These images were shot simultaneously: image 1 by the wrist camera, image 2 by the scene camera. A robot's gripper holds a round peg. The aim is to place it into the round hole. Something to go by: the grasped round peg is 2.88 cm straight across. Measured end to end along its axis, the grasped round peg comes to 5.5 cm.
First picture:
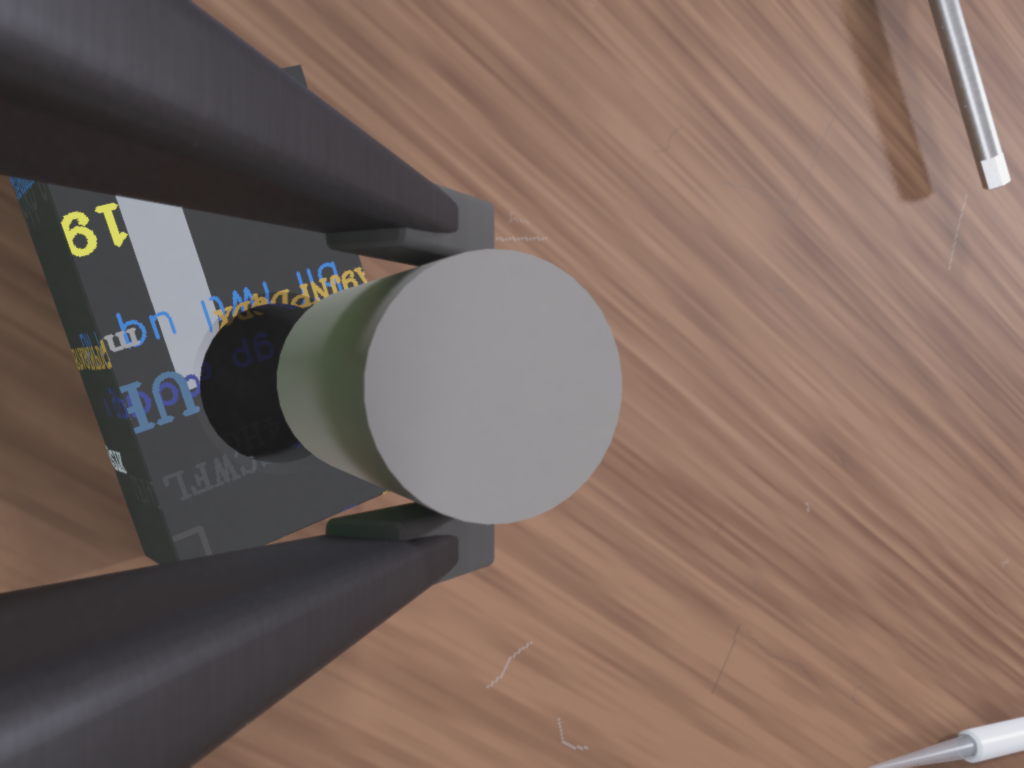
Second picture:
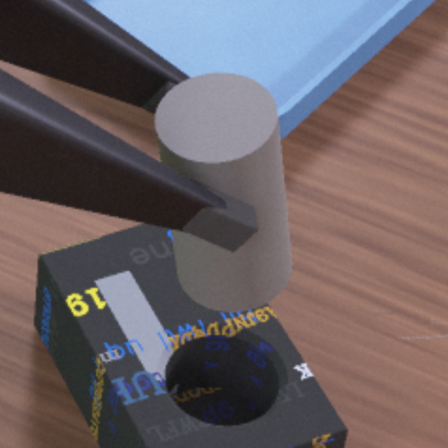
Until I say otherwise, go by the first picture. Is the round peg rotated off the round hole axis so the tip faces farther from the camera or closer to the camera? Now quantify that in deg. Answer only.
10° farther
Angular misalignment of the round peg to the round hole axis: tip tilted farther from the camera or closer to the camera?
Farther
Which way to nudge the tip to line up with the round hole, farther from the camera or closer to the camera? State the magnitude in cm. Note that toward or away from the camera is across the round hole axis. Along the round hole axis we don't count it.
0.1 cm farther
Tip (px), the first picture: [371, 379]
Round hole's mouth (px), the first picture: [283, 383]
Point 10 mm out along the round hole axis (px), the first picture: [302, 383]
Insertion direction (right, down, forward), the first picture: [-0.53, -0.01, 0.85]
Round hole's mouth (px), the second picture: [222, 374]
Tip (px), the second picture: [234, 266]
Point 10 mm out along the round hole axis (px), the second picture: [226, 350]
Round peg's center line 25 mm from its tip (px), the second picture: [226, 201]
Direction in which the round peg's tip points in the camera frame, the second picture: [0.15, 0.70, 0.70]
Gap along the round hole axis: 4.2 cm
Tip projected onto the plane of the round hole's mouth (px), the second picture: [218, 372]
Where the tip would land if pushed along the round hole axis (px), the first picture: [278, 379]
